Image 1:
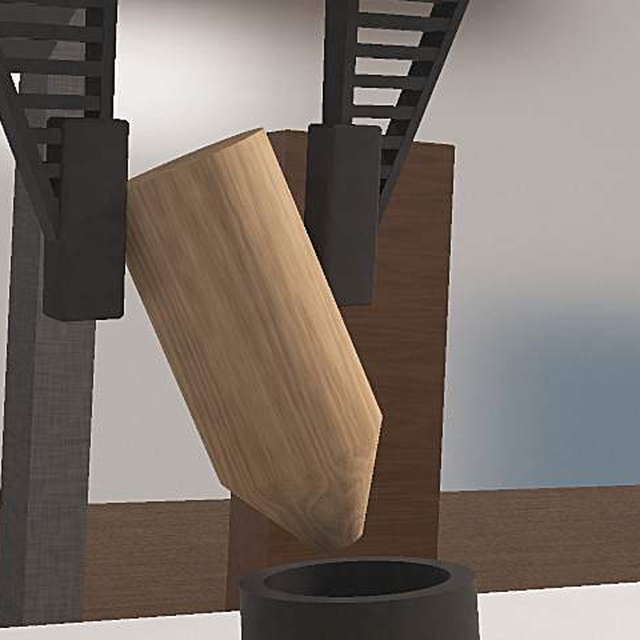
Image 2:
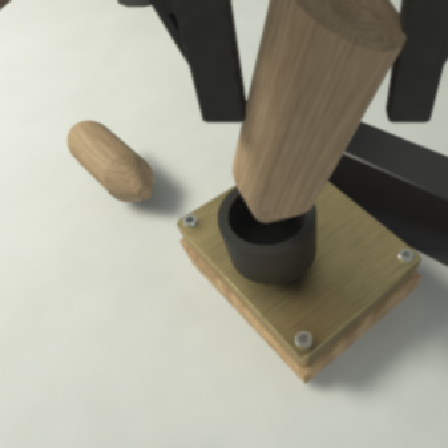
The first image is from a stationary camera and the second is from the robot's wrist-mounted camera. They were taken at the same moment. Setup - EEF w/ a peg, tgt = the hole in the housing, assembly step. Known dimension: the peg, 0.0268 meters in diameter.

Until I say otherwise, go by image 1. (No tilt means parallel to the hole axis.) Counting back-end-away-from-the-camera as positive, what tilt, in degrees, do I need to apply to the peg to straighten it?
12 degrees
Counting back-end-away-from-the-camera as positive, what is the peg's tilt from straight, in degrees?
-12 degrees
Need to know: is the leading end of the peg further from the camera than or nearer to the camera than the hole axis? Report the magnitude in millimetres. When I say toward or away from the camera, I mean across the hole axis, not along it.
further, 3.8 mm
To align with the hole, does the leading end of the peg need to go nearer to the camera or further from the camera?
nearer
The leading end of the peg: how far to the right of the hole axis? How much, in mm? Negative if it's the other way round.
-2.3
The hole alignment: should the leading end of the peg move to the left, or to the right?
right
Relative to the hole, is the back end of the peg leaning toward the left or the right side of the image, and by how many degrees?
Toward the left side, 19 degrees
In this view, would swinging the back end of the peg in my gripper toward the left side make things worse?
Yes
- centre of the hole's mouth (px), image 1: (356, 577)
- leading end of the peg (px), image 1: (339, 540)
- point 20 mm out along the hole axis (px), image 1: (349, 445)
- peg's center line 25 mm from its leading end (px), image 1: (278, 394)
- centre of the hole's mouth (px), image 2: (267, 213)
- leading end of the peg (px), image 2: (263, 213)
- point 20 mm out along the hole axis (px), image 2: (259, 167)
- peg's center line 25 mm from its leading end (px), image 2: (285, 156)
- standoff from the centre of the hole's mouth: 5.1 mm
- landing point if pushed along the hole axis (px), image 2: (265, 223)
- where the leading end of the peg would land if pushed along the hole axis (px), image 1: (341, 573)
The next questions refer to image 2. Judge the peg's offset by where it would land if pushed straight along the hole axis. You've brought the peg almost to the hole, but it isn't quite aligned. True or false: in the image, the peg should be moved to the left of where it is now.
False
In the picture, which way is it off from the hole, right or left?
left
